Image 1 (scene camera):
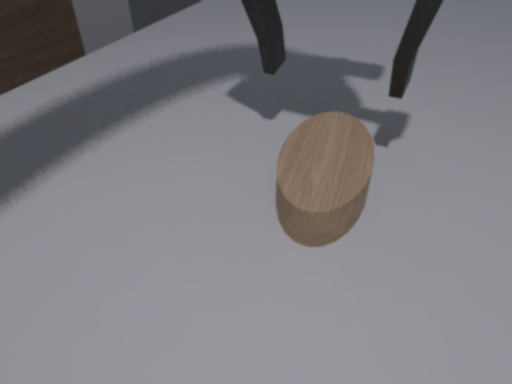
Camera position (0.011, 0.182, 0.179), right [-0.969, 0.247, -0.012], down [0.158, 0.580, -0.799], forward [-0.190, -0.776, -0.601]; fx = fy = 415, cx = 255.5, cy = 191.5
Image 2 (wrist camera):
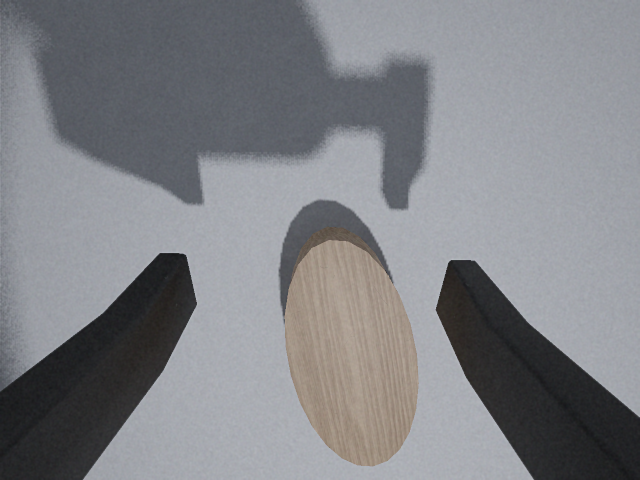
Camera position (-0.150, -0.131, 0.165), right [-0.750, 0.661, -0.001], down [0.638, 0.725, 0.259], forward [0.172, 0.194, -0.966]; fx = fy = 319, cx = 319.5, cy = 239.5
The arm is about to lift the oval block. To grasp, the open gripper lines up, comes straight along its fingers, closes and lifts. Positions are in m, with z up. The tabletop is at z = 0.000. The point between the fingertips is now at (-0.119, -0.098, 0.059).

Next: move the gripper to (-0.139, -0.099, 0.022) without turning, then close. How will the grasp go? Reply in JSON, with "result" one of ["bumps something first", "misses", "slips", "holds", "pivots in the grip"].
{"result": "slips"}

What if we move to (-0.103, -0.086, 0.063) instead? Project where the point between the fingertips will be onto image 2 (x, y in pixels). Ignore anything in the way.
(303, 340)

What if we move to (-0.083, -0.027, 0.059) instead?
(364, 455)

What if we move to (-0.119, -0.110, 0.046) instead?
(297, 250)

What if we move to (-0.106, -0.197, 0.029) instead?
(127, 100)
